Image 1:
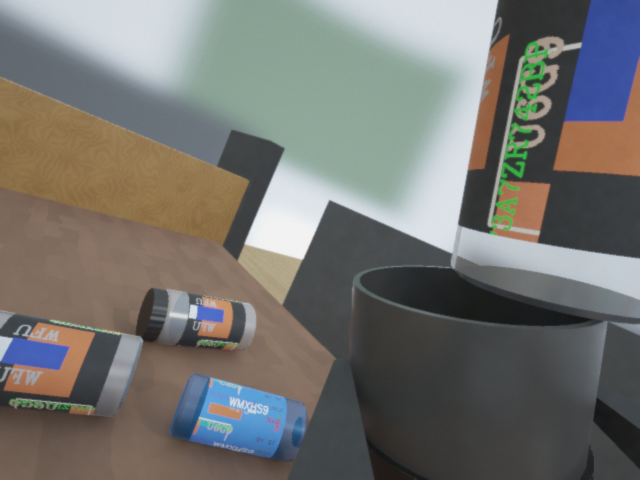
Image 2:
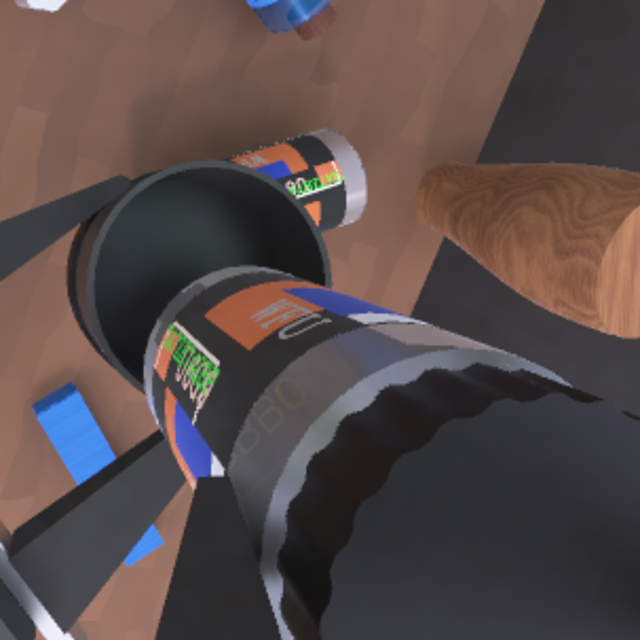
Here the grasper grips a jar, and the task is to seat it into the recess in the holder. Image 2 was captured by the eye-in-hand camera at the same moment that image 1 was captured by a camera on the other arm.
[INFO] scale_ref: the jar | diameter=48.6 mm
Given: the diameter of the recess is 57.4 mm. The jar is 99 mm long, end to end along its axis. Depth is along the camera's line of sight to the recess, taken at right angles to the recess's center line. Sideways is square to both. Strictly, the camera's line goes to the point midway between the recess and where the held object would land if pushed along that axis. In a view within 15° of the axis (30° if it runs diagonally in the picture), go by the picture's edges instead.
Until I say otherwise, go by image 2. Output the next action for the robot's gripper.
Swing the jar's tail end 5° toward the top of the picture, pivoting on its leading end. Move the jar 14.9 mm toward the top of the picture and 13.6 mm nearer to the camera. Then slide it straight in.
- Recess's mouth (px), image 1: [464, 287]
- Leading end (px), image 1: [548, 288]
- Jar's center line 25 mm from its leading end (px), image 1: [571, 191]
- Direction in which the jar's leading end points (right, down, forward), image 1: [-0.11, 0.98, 0.17]
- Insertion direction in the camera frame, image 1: [-0.04, 0.99, 0.12]
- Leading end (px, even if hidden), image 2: [242, 366]
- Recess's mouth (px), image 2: [212, 286]
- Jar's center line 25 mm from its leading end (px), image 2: [279, 398]
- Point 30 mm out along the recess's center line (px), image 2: [251, 295]
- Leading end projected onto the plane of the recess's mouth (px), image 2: [240, 365]
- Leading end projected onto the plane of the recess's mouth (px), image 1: [547, 295]
